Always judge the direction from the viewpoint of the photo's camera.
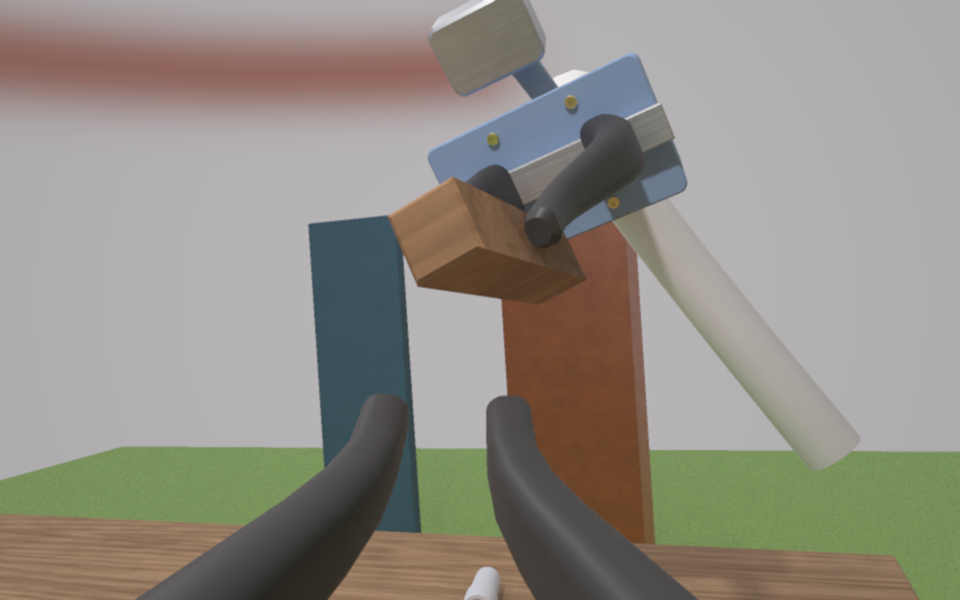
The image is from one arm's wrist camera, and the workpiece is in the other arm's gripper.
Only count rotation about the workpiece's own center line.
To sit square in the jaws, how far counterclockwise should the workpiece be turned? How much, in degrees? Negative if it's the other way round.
-6
